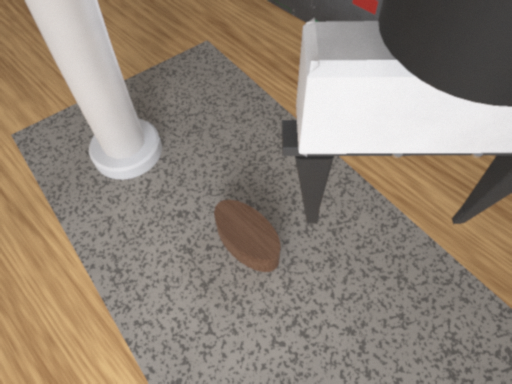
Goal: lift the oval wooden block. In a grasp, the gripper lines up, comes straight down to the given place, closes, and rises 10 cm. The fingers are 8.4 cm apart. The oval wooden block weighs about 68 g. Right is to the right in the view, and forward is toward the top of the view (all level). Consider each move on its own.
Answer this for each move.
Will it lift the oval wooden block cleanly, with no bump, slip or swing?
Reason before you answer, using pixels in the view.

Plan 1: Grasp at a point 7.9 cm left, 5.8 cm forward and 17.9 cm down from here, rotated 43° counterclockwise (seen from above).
Open fingertips: (231, 277) and (288, 229)
Their height above the table: 0.7 cm
Way in: clear.
The fingers overlap it by 2.7 cm from their tips.
Width at the pads: 4.1 cm
Once gripped, the pads press on it about 10° from head-on.
Weight: about 68 g
Center of mass: (247, 235), 2.2 cm horizontally from the middle of where it's gripped
The pads can hold that.
Answer: Yes

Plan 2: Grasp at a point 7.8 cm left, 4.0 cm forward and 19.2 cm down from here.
Open fingertips: (224, 272) and (300, 272)
Their height above the table: -0.6 cm
Way in: a finger hits the table at (301, 272).
Answer: No

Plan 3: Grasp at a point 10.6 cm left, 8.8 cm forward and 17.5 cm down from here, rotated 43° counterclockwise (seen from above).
Open fingertips: (208, 250) and (264, 205)
Their height above the table: 1.1 cm
Way in: clear.
The fingers overlap it by 2.3 cm from their tips.
Width at the pads: 4.2 cm
Once gripped, the pads press on it about 10° from head-on.
Weight: about 68 g
Center of mass: (247, 235), 1.8 cm horizontally from the middle of where it's gripped
The pads can hold that.
Answer: Yes
